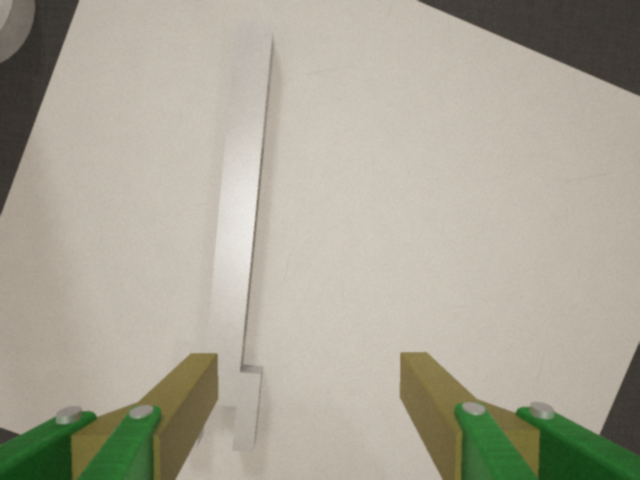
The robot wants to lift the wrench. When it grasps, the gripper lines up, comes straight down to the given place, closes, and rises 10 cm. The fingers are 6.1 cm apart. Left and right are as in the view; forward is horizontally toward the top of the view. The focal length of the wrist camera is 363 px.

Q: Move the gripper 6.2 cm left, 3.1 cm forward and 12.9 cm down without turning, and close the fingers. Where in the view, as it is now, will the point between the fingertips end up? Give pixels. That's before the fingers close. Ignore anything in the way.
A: (219, 253)

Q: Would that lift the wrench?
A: Yes

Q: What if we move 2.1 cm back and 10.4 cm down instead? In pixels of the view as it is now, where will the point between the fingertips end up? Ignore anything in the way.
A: (309, 339)

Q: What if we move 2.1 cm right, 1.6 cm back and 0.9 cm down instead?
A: (367, 409)

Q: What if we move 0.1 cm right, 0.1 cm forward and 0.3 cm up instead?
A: (313, 376)

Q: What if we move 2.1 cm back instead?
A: (309, 435)

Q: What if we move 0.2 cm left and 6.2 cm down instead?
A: (304, 325)

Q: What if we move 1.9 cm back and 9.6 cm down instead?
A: (309, 340)

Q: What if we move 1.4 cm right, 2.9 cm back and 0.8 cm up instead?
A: (354, 476)

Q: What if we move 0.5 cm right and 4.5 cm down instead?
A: (321, 334)
